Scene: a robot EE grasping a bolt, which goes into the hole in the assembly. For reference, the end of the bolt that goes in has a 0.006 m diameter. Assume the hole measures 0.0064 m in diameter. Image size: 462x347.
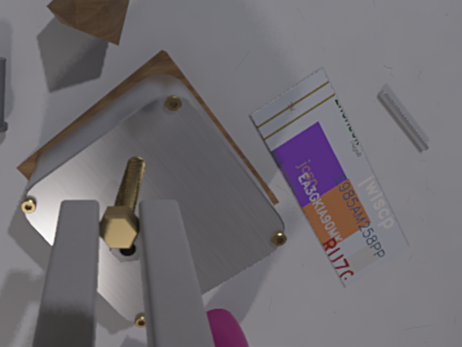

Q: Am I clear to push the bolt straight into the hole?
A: Not yet. Tilt the bolt's tail end 11° to the right, pivoting on its leading end. Move the bolt 0.53 cm to the left and 3.94 cm further from the camera. Then guide it straight in.
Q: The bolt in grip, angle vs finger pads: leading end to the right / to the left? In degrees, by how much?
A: 11° right
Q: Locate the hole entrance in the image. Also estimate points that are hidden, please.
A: (127, 249)
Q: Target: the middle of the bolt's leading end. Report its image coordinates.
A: (136, 164)
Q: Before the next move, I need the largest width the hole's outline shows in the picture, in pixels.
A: 17
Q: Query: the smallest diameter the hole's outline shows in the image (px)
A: 14
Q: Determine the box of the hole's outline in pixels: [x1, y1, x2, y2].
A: [118, 241, 136, 256]
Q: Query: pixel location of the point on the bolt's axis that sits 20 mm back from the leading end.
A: (127, 198)
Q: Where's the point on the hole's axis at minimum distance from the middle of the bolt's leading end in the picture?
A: (128, 267)
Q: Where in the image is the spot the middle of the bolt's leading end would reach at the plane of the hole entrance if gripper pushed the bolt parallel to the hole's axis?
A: (135, 151)
